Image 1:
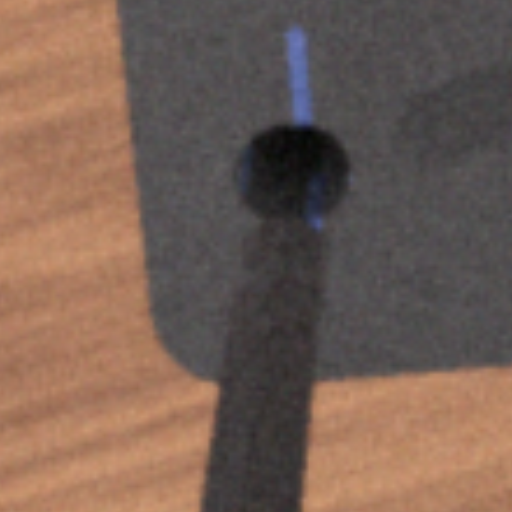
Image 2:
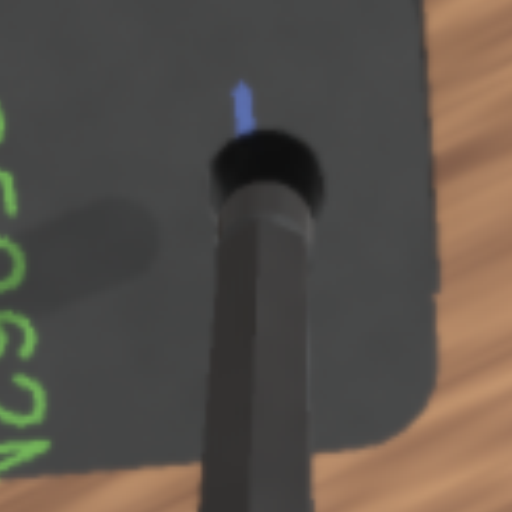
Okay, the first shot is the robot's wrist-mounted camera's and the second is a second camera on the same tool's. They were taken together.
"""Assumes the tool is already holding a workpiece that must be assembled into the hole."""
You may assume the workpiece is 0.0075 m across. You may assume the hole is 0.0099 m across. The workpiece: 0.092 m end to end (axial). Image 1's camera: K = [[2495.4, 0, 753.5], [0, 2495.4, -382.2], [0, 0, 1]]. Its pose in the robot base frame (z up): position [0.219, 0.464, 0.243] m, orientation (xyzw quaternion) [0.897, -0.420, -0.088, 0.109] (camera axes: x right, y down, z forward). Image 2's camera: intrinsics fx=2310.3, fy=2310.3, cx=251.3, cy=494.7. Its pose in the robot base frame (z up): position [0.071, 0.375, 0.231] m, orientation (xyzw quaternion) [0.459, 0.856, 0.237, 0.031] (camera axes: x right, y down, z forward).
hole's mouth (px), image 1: [294, 175]
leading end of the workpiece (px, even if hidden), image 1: [284, 249]
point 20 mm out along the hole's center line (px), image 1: [275, 294]
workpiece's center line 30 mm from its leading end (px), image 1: [257, 465]
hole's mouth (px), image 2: [264, 187]
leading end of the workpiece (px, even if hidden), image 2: [265, 222]
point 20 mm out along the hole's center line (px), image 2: [266, 274]
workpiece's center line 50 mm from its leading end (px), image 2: [257, 498]
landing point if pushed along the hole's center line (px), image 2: [264, 176]
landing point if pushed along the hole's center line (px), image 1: [294, 185]
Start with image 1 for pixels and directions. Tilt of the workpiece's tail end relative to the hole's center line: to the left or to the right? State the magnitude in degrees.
right, 1°
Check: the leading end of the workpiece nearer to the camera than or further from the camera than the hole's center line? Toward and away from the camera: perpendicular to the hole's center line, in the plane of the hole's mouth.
further
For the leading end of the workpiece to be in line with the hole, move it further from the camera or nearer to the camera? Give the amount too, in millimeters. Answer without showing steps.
nearer, 1.0 mm
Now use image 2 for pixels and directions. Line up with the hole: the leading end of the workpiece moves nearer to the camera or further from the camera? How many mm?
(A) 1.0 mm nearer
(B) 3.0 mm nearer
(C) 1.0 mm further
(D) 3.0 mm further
C
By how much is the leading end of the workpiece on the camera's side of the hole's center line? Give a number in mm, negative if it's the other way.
1.0
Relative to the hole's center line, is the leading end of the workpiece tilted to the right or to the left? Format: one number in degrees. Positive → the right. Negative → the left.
1
